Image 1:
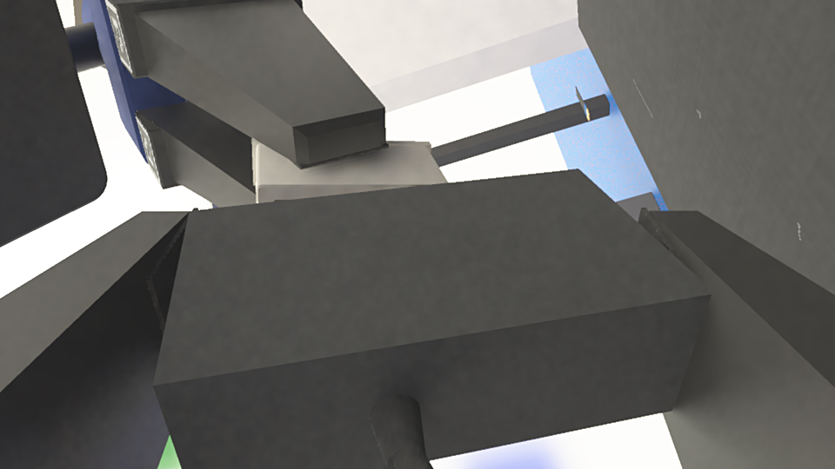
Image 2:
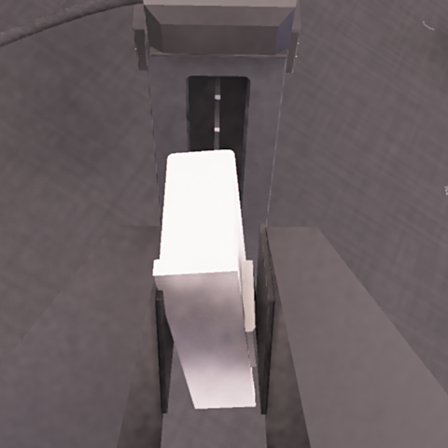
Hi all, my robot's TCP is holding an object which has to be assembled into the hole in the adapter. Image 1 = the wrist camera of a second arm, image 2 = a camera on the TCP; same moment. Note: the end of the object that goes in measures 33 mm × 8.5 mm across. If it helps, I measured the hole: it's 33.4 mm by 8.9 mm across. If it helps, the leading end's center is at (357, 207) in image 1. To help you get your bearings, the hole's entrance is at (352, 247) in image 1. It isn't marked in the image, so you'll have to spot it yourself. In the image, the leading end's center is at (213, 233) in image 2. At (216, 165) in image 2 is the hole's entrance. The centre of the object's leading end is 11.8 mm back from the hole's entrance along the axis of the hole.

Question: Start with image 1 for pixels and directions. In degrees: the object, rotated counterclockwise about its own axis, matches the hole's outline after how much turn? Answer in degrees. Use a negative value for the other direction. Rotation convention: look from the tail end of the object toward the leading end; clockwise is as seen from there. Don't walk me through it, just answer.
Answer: -7

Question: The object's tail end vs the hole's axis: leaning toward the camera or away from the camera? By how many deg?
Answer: 0°

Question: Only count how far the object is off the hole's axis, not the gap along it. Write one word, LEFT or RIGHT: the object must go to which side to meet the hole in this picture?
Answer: LEFT

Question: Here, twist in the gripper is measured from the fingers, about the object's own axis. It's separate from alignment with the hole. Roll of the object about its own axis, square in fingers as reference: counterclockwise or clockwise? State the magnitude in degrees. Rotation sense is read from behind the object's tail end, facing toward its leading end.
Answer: 6° counterclockwise
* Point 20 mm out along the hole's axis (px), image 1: (338, 189)
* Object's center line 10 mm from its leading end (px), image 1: (349, 182)
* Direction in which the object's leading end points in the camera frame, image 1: [0.23, 0.51, -0.83]
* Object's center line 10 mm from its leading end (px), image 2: (213, 289)
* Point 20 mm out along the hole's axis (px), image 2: (215, 268)
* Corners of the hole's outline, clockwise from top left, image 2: (185, 75), (251, 76), (240, 233), (189, 233)
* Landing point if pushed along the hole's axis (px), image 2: (214, 175)
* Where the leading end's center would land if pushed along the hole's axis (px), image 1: (367, 244)

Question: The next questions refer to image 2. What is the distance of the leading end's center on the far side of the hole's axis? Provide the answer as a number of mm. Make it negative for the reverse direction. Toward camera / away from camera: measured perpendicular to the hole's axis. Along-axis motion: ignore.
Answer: +2.3

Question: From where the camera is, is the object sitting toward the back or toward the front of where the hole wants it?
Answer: back
